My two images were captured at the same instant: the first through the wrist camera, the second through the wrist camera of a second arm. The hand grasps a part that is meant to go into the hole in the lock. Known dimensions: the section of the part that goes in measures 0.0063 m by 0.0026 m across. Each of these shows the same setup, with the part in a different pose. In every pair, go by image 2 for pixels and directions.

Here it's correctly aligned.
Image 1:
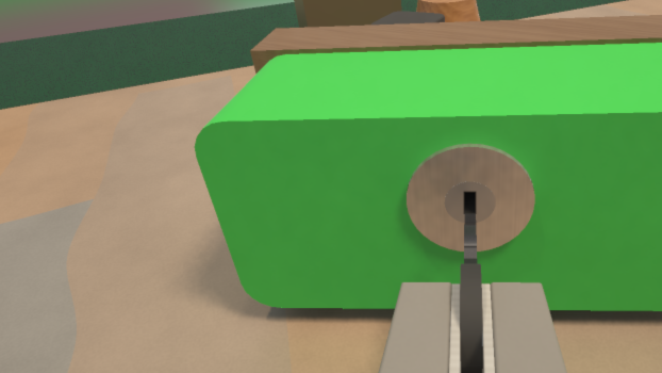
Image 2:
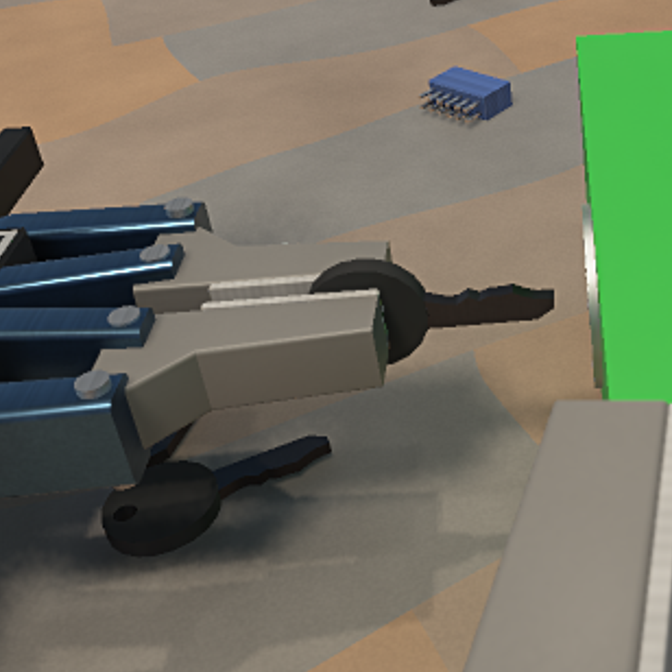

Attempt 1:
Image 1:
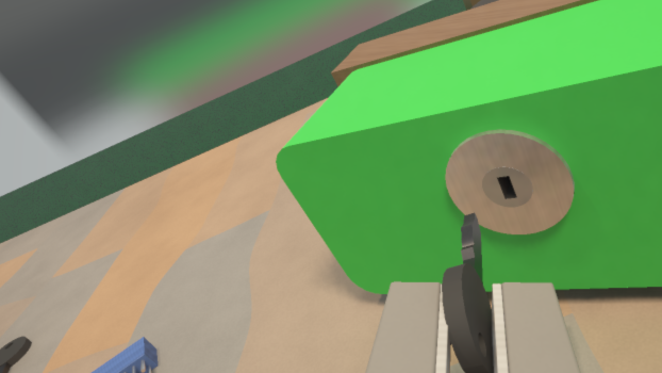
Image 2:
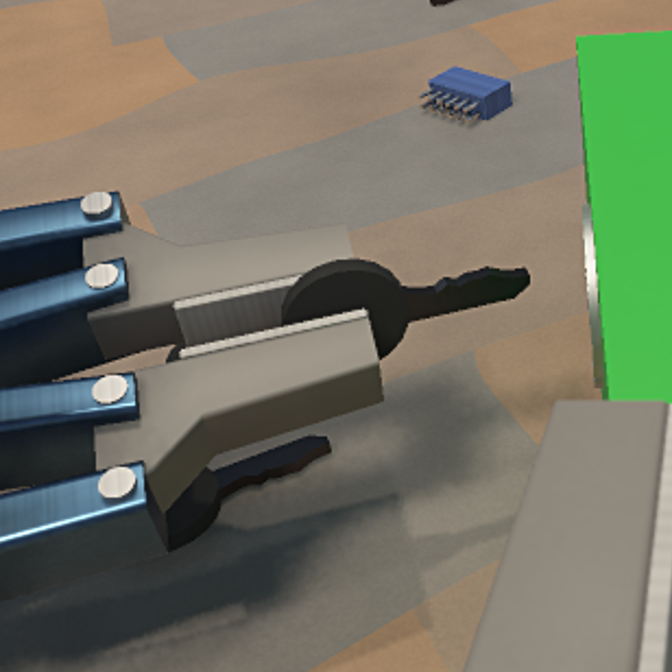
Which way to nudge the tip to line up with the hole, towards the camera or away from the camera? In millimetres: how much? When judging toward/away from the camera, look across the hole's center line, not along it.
Towards, 5.4 mm
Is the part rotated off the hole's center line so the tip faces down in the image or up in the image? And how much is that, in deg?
Up, 8.1°
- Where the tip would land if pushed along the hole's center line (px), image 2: (586, 271)

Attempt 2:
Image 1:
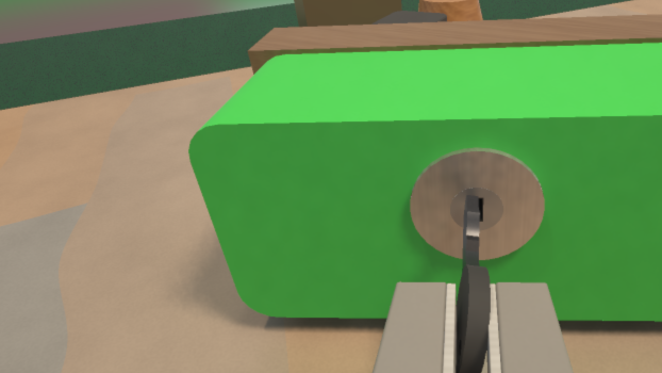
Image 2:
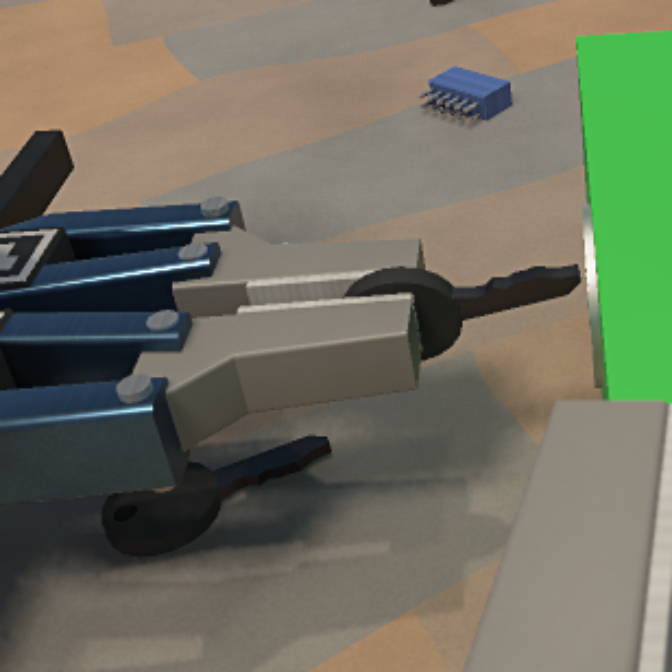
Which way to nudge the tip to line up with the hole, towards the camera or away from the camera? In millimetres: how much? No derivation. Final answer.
Away, 1.4 mm
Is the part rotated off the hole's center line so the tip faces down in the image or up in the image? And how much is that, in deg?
Up, 9.0°
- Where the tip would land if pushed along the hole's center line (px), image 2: (586, 272)

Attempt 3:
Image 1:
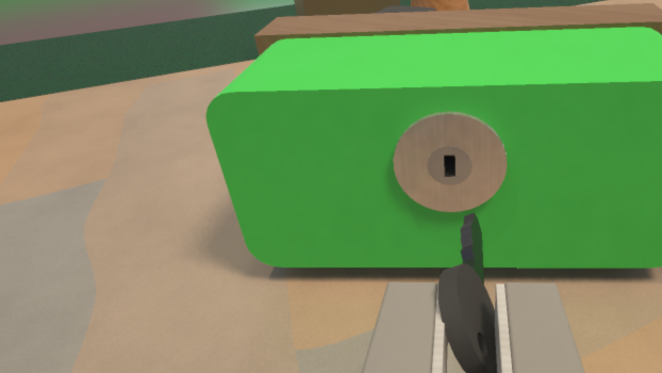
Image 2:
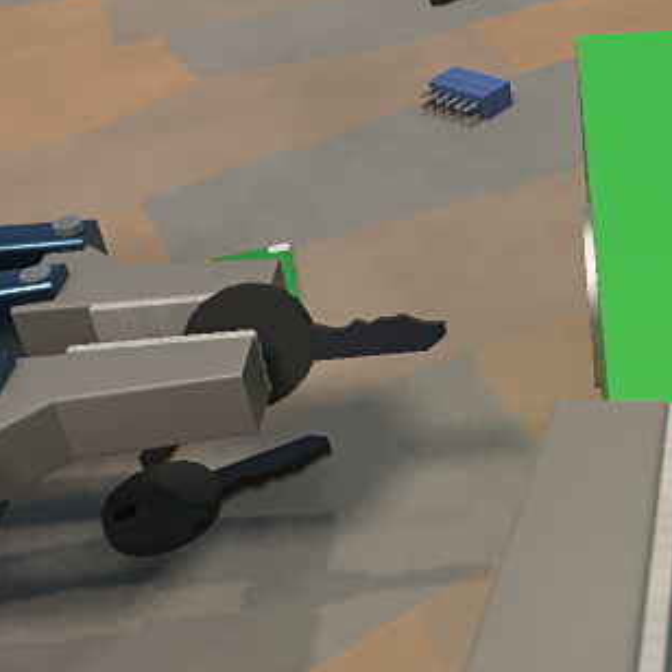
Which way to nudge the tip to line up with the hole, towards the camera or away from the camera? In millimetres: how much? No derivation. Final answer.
Away, 4.4 mm
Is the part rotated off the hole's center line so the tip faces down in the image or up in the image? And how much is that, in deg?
Up, 0.2°
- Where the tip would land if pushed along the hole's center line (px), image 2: (589, 315)

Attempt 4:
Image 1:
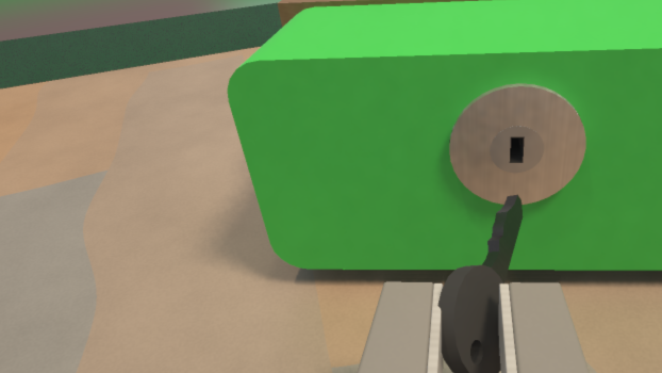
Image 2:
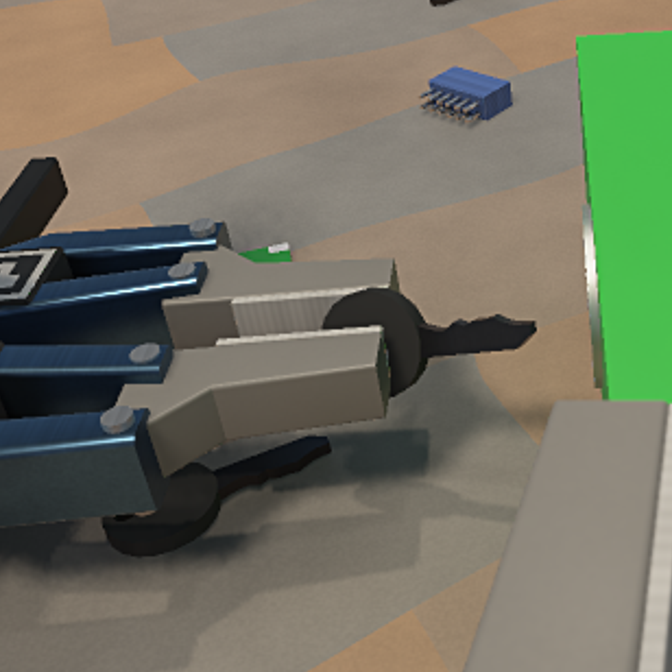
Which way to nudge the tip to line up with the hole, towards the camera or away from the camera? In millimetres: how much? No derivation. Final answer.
Towards, 4.9 mm
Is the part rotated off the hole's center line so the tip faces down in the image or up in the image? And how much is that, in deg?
Up, 0.9°
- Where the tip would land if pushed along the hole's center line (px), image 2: (589, 323)

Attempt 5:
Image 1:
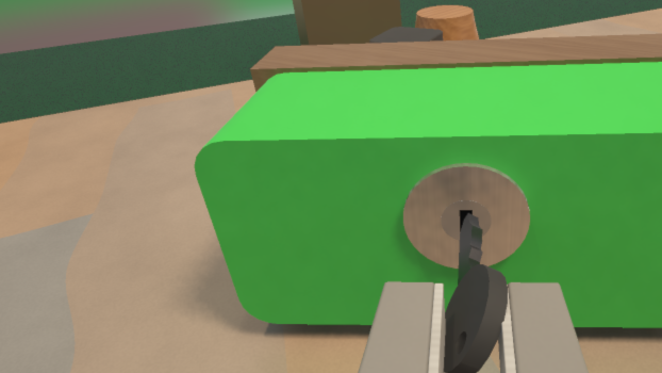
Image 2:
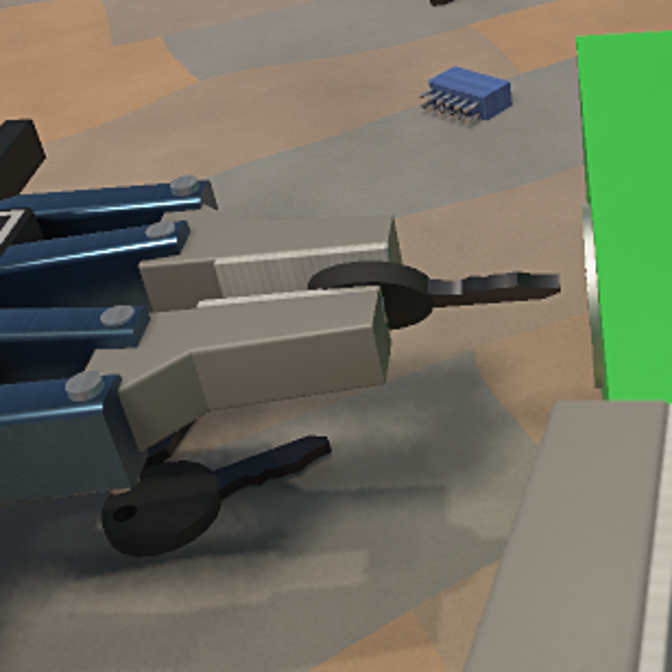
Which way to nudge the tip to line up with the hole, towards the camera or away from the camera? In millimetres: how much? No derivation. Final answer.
Away, 3.4 mm
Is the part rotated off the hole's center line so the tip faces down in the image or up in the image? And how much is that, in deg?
Down, 0.1°
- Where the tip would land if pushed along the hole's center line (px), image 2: (586, 280)
